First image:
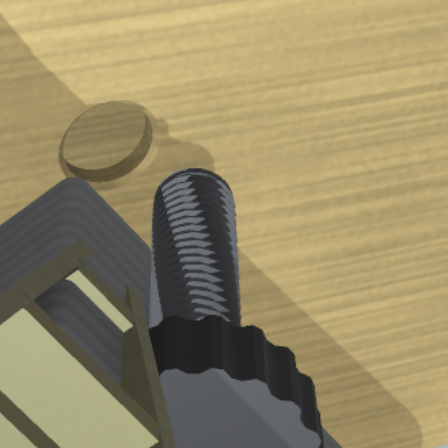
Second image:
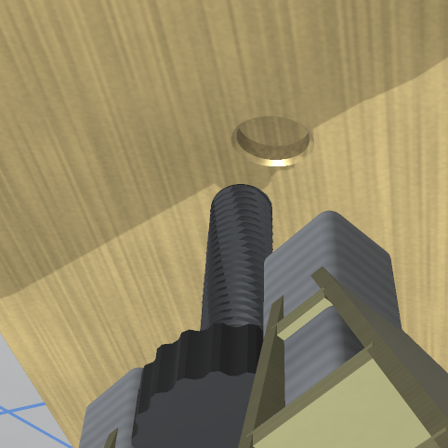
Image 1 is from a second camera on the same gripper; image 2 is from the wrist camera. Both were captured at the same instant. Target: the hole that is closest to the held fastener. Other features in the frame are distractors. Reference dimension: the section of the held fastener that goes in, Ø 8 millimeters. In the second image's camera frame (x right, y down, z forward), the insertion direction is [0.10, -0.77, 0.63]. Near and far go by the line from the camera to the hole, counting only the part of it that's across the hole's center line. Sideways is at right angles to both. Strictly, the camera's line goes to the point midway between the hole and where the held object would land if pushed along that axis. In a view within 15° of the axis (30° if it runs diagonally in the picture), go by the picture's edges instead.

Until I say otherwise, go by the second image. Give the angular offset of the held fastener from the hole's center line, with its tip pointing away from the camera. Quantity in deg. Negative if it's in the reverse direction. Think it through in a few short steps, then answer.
If it were straight, the held fastener would be seen about 57° from end-on
It's seen about 35° from end-on
Its rear end leans 57 - 35 = 22° nearer to the camera, so its tip points further from the camera
So: 22
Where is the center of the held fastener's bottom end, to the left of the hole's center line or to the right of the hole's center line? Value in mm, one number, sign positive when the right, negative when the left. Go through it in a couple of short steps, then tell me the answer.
Tip at [241, 208], hole at [272, 142]
Gap along the axis ≈ 5.1 mm
Pushed straight in, it lands at [244, 175]
Its miss has a component of 25.6 px to the left
Scale that way ≈ 7.93 px/mm
Offset = 25.6 / 7.93 = 3.2 mm
So: -3.2
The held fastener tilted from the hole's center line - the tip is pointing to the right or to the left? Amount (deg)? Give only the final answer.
left, 2°
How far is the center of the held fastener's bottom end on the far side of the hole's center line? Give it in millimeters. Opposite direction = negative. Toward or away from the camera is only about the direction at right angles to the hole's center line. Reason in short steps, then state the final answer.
The second image: tip at [241, 208], hole at [272, 142]
The first image: tip at [193, 201], hole at [110, 146]
Let g be the gap along the axis, d the offset away from the second image's camera, and s the offset to the right in the second image
s ≈ -3.2 mm
In the second image it looks 8.6 mm out along the axis: 0.8 g + 0.6 d + 0.01 s = 8.6
In the first image it looks 4.4 mm across the axis (right is positive): 0.82 d + 0.57 s = 4.4
Solving: g = 5.1 mm, d = 7.6 mm
So: 7.6
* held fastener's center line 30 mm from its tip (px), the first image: [195, 399]
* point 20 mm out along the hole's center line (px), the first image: [181, 272]
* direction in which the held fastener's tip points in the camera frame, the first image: [0.00, -0.38, 0.92]
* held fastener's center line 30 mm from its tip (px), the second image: [234, 379]
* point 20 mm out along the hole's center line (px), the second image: [262, 284]
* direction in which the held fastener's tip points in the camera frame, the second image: [0.06, -0.49, 0.87]
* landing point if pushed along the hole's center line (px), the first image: [175, 172]
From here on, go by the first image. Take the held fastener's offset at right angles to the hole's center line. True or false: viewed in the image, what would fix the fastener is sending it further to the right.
False
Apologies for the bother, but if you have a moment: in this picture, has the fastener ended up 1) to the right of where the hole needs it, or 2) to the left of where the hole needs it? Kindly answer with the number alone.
1
